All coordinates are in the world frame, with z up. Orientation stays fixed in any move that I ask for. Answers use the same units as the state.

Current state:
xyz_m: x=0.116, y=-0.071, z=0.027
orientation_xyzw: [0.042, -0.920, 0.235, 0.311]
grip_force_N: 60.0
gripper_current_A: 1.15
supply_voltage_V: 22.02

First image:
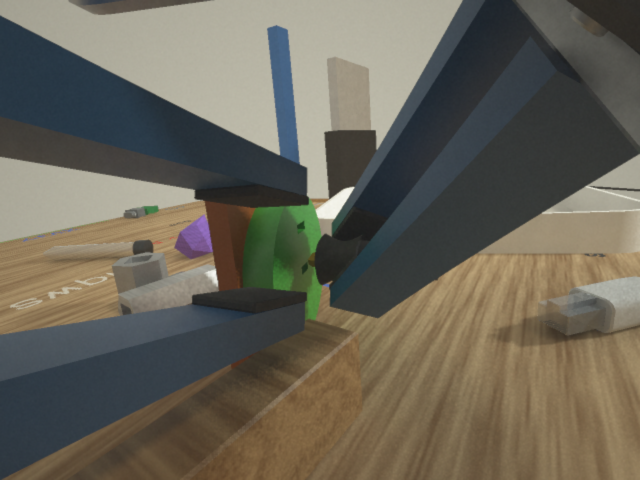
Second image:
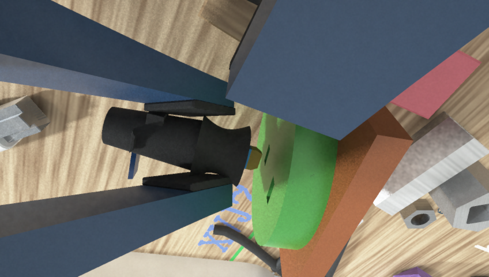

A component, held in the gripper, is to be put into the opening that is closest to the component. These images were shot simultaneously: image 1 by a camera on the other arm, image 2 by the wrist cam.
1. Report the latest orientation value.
[0.042, -0.920, 0.235, 0.311]
